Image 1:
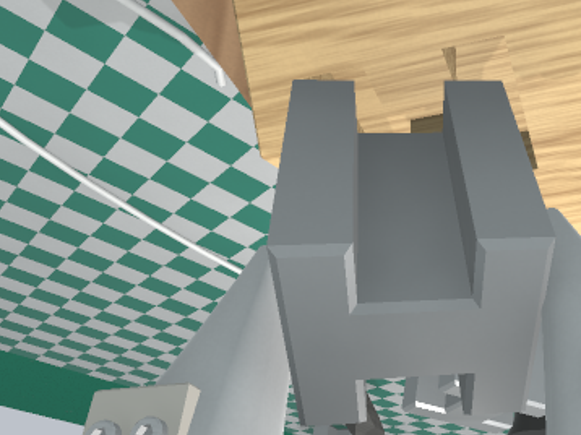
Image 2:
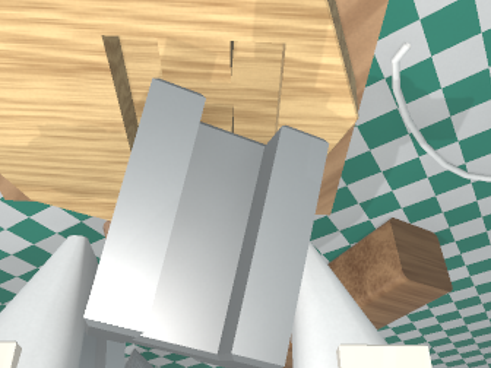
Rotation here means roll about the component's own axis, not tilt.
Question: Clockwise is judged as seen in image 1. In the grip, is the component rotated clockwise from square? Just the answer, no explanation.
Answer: yes
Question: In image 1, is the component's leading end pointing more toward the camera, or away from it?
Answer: away
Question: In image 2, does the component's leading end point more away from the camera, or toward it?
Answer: away
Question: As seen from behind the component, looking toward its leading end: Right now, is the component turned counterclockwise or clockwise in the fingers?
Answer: clockwise
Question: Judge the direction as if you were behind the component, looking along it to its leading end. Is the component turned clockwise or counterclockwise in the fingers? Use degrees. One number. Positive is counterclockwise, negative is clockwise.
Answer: -16
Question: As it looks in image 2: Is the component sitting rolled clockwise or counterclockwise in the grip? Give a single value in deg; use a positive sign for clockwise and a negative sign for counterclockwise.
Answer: 16
